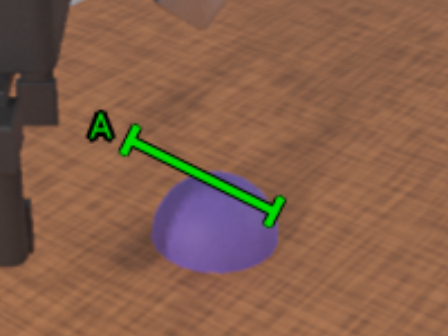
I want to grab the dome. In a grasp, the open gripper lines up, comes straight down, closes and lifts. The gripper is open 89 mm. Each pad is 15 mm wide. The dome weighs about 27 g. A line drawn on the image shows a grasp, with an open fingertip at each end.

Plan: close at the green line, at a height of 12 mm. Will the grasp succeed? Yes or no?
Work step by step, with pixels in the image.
Open fingertips: [130, 140] and [274, 211]
Way in: a finger hits the dome at [263, 206].
Answer: No
